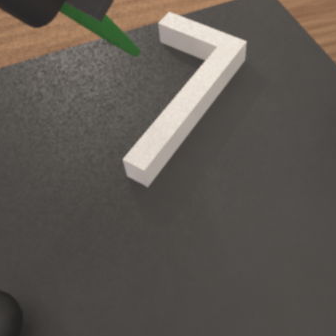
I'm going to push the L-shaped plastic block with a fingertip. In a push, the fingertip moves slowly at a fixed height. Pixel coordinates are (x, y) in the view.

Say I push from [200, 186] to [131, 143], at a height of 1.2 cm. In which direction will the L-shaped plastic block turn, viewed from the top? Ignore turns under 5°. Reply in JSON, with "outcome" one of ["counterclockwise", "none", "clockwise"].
{"outcome": "clockwise"}
